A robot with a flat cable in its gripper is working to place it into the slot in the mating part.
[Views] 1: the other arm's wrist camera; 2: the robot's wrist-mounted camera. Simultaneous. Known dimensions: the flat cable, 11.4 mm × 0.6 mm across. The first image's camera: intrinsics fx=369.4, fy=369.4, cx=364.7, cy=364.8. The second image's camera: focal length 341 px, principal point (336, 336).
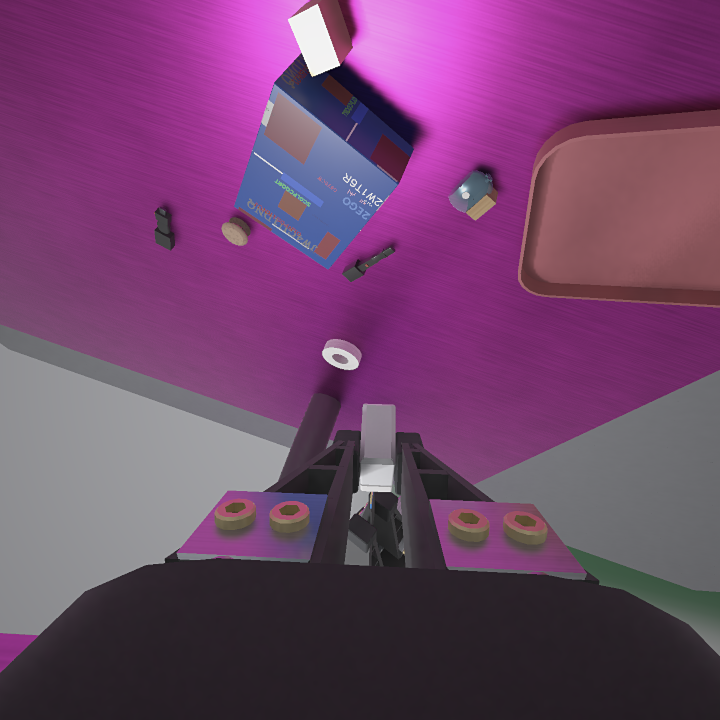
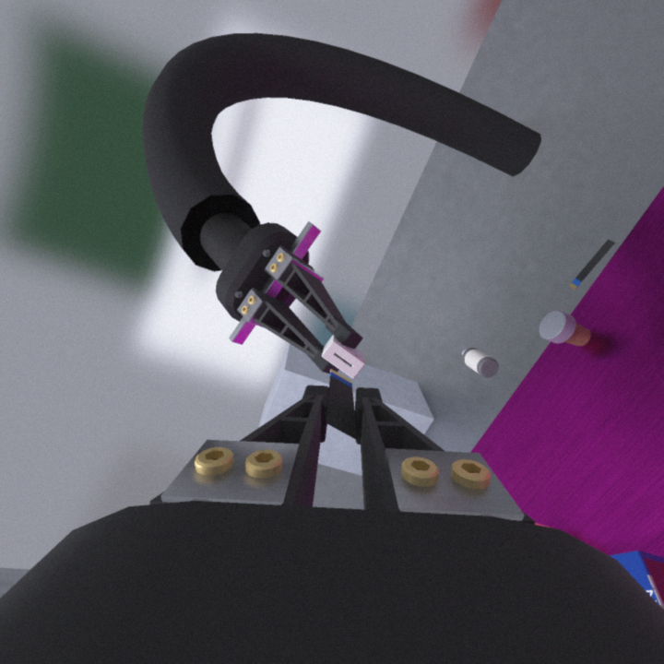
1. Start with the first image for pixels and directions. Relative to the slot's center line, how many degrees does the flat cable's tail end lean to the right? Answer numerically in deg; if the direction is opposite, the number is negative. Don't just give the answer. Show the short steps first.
Tip at (372, 487)
50 mm back along its center line: (372, 522)
If it were straight, that would be at (371, 523)
The difference has a component of 0.9 px to the right
At about 1.91 px/mm, that's 0.9 / 1.91 = 0.5 mm
Its tail end leans asin(0.5 / 50) = 1° that way, so its tip points to the left
=> +1
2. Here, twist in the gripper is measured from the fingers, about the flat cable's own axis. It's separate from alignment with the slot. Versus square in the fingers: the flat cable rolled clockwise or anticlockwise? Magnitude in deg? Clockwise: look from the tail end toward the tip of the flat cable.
clockwise, 28°
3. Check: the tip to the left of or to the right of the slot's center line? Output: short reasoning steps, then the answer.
Tip at (372, 487), slot at (377, 462)
Gap along the axis ≈ 23.8 mm
Pushed straight in, it lands at (373, 462)
Its miss has a component of 4.0 px to the left
Scale that way ≈ 2.72 px/mm
Offset = 4.0 / 2.72 = 1.5 mm
=> left
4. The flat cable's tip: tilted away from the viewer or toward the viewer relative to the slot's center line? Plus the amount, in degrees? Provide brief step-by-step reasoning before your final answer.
Tip at (372, 487)
50 mm back along its center line: (372, 522)
If it were straight, that would be at (371, 523)
The difference has a component of 1.4 px away from the viewer
At about 2.0 px/mm, that's 1.4 / 2.0 = 0.7 mm
Its tail end leans asin(0.7 / 50) = 1° that way, so its tip points toward the viewer
=> toward, 1°
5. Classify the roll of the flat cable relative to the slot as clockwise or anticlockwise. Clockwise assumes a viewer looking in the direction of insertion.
anticlockwise
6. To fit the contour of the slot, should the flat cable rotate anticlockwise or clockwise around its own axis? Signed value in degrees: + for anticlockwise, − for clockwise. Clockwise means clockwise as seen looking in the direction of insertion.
-6
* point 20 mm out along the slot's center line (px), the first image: (376, 483)
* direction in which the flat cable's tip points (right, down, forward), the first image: [-0.02, -0.62, -0.78]
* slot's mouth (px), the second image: (343, 360)
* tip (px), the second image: (341, 375)
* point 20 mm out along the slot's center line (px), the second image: (343, 370)
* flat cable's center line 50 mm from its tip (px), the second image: (341, 421)
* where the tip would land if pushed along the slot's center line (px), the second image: (341, 362)
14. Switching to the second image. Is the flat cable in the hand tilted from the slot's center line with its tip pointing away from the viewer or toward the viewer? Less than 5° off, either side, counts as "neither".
neither
